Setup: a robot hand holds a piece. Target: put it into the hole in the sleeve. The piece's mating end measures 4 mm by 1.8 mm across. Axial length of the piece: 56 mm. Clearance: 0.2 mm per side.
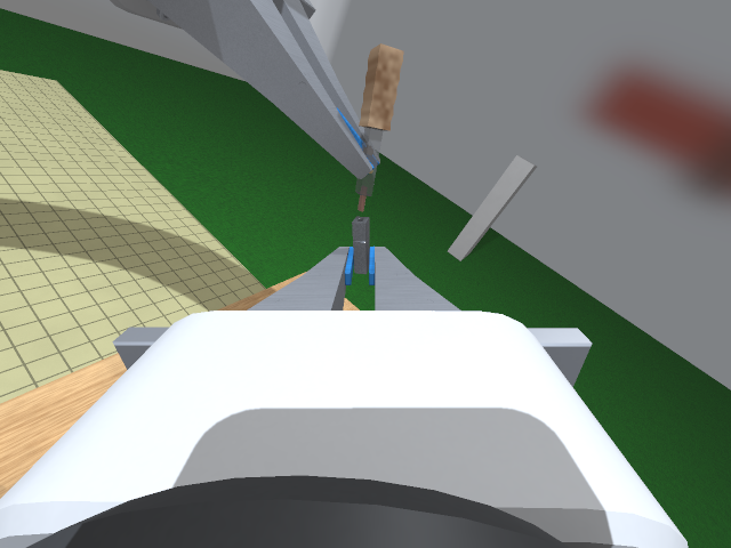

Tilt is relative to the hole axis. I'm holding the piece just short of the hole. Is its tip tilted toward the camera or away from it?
Toward the camera.
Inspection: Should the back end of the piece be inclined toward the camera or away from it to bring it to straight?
The back end should be inclined 6° toward the camera.
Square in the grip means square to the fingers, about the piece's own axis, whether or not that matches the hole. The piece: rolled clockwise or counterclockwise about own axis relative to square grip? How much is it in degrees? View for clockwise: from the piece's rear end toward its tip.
Can't tell exactly from this view: probably between 7 degrees counterclockwise and 62 degrees counterclockwise. A closer look or another angle would help.
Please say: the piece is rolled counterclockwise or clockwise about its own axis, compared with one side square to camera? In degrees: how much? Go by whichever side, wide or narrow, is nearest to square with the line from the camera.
Hard to tell from this view: probably between 19 degrees clockwise and 37 degrees counterclockwise. A closer look or another angle would help.
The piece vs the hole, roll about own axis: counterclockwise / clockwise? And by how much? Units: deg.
Can't tell exactly from this view: probably between 19 degrees counterclockwise and 74 degrees counterclockwise. I'd look again from closer, or from another side.
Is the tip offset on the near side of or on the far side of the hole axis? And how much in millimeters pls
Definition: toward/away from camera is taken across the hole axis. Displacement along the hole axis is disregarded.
2.8 mm to the far side
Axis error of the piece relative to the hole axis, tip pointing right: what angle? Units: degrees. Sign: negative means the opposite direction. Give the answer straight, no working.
-11
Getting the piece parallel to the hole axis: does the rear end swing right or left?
left
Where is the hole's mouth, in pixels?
(360, 219)
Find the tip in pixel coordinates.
(360, 210)
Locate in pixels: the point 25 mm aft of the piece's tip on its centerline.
(371, 146)
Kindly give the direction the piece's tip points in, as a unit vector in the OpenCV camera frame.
[-0.17, 0.90, 0.40]
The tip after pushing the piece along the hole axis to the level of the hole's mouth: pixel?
(360, 217)
